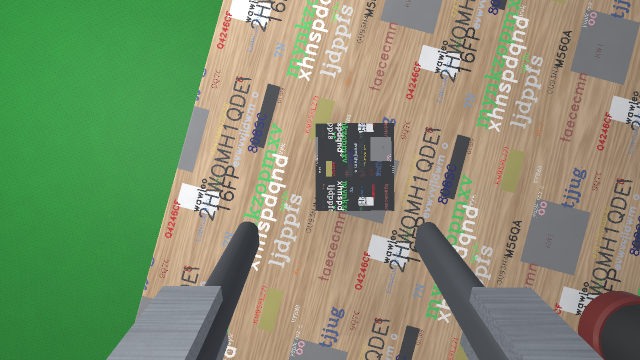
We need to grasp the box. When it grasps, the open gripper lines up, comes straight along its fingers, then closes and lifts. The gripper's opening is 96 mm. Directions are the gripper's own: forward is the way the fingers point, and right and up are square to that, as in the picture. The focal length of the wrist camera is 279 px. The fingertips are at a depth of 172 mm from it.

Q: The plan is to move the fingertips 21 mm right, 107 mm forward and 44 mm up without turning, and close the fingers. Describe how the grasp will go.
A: It's held firmly, and lifts cleanly.

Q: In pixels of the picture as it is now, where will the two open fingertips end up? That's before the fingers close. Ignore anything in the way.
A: (302, 134) and (406, 134)

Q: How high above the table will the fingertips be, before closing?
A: 59 mm

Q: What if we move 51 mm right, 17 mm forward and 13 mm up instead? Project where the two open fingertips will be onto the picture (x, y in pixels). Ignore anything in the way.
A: (340, 205) and (487, 205)

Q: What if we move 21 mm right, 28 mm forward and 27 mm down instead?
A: (298, 248) and (427, 249)

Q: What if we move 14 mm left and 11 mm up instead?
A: (235, 220) and (394, 220)

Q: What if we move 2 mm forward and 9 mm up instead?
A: (259, 221) and (415, 222)
